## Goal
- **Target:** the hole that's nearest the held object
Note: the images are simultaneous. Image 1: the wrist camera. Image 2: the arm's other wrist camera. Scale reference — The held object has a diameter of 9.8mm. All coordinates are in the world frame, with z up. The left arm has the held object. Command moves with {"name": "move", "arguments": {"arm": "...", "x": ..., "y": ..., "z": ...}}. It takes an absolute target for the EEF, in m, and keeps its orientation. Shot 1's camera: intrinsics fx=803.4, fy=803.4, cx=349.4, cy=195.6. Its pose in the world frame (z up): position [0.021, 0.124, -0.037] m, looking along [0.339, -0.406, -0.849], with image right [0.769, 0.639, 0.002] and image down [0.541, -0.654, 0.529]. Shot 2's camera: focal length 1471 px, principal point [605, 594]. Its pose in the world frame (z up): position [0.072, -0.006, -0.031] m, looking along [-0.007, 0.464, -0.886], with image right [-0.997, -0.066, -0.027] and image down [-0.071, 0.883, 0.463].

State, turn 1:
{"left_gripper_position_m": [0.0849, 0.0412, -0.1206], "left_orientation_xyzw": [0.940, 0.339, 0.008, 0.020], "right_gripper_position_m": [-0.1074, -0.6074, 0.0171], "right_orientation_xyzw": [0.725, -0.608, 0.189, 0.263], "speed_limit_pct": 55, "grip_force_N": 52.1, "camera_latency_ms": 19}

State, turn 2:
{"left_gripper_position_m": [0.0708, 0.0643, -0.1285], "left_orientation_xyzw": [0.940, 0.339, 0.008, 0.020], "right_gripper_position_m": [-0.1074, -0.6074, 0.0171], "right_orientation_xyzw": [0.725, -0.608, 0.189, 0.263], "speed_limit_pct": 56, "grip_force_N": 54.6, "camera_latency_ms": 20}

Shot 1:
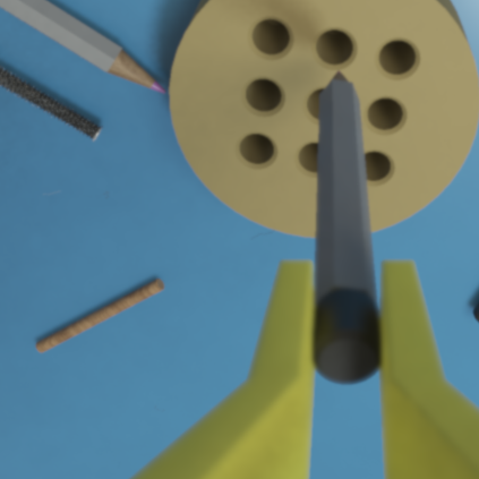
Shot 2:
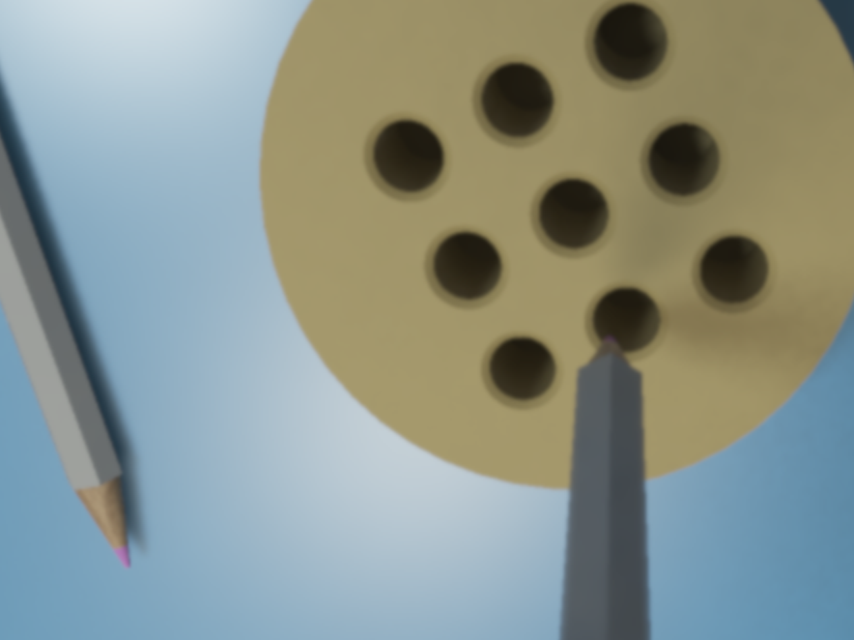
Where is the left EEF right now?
[0.0708, 0.0643, -0.1285]
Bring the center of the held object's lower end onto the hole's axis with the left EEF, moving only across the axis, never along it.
{"name": "move", "arguments": {"arm": "left", "x": 0.0685, "y": 0.0651, "z": -0.1285}}
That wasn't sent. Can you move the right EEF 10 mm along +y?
{"name": "move", "arguments": {"arm": "right", "x": -0.1074, "y": -0.5974, "z": 0.0171}}
